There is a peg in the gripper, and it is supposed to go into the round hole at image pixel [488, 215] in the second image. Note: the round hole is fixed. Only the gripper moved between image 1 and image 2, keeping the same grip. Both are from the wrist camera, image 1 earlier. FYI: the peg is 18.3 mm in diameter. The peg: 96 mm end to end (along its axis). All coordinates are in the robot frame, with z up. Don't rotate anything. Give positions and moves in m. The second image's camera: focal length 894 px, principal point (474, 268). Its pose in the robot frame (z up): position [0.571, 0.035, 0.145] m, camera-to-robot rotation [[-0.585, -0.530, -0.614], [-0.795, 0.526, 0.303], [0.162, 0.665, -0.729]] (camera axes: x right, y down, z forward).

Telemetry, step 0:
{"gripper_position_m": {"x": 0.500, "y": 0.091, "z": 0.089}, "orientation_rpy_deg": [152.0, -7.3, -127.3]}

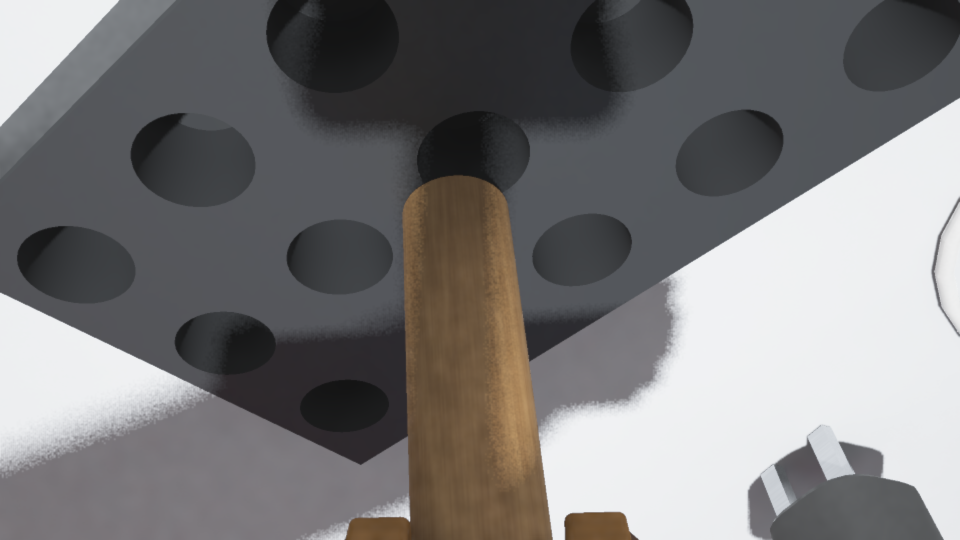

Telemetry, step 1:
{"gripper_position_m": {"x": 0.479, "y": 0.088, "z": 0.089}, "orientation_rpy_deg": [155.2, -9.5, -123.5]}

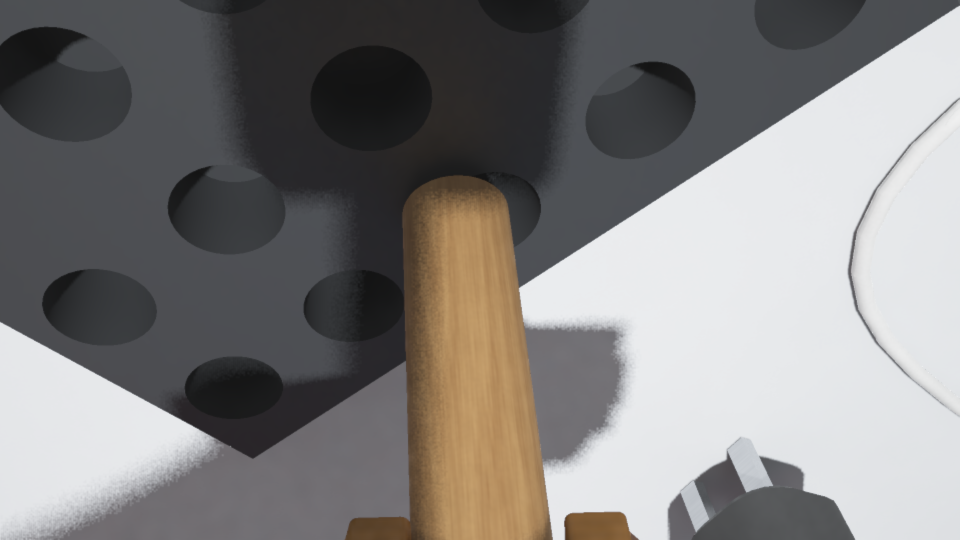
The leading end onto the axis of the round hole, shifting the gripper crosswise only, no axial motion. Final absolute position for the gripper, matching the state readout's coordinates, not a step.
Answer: {"x": 0.474, "y": 0.084, "z": 0.089}

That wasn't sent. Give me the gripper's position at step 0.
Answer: {"x": 0.500, "y": 0.091, "z": 0.089}

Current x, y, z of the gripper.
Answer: {"x": 0.479, "y": 0.088, "z": 0.089}
